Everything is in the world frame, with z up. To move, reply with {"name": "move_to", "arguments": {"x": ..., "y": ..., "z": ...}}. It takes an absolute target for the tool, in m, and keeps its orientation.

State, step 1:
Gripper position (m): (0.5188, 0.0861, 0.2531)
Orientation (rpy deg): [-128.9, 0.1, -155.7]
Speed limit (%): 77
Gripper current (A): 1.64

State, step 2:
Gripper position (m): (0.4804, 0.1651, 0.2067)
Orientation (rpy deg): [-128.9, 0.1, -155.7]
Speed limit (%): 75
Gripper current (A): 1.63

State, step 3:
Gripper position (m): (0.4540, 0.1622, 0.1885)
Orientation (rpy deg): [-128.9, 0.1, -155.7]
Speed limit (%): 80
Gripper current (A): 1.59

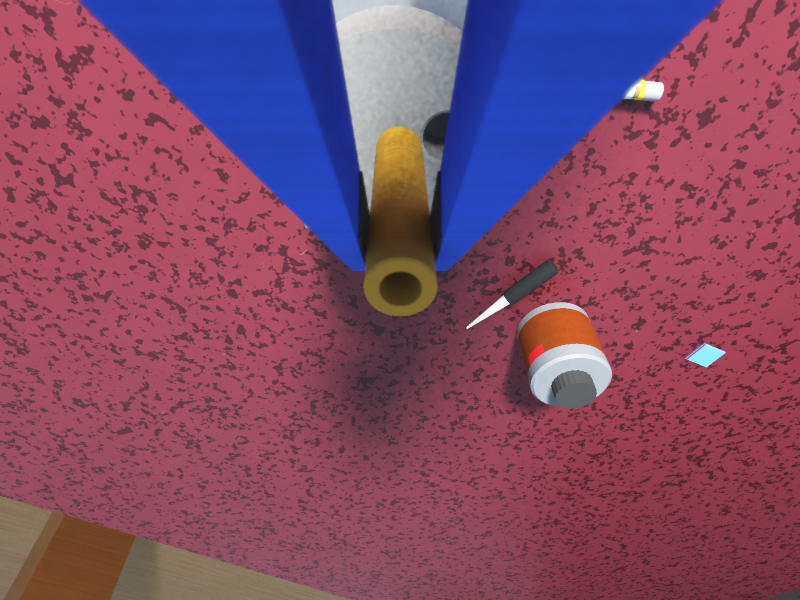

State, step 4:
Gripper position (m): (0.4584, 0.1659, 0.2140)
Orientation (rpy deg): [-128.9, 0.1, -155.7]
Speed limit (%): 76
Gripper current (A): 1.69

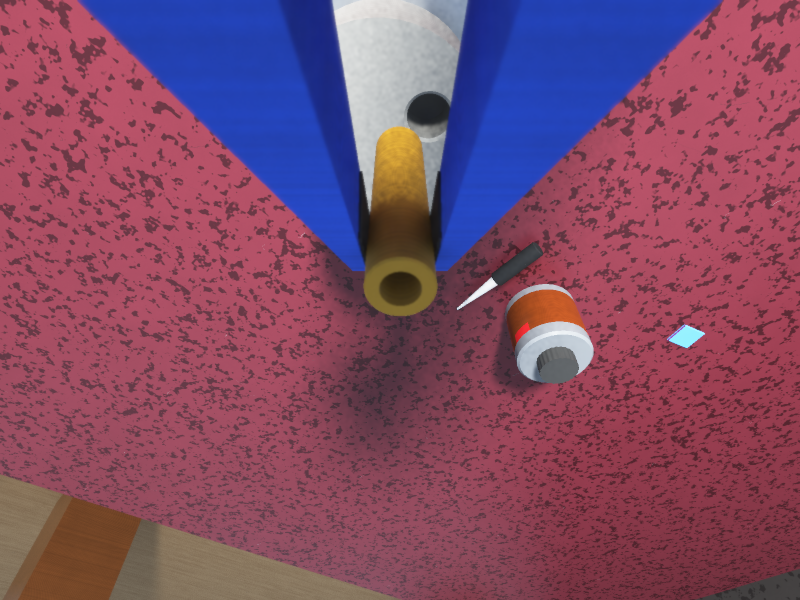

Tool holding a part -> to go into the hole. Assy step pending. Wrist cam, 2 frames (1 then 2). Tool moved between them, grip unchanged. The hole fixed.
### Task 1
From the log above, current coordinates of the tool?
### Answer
(0.4584, 0.1659, 0.2140)
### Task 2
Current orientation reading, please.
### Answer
[-128.9, 0.1, -155.7]
